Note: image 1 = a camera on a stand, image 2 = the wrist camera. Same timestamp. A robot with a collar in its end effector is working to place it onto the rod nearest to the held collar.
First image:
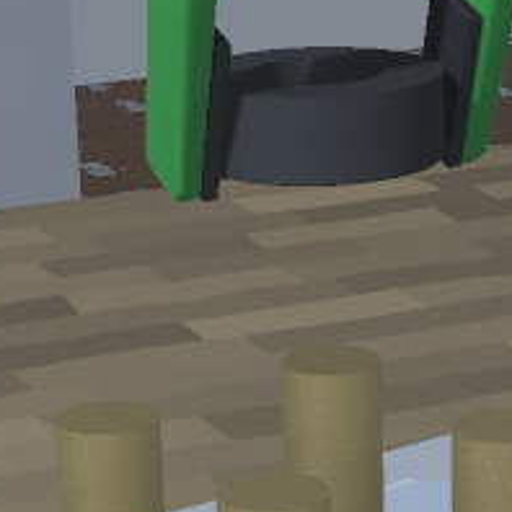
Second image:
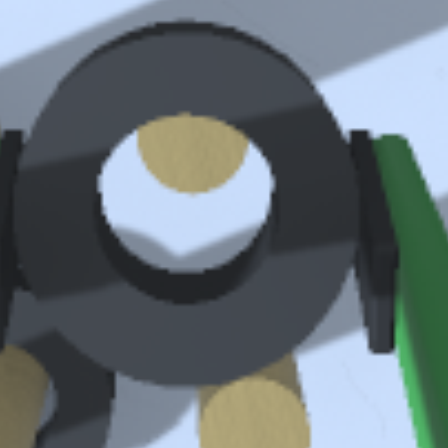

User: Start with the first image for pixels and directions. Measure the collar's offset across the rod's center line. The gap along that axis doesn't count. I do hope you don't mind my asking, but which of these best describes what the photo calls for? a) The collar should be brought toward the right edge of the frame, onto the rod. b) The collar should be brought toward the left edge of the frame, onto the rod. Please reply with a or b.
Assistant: a
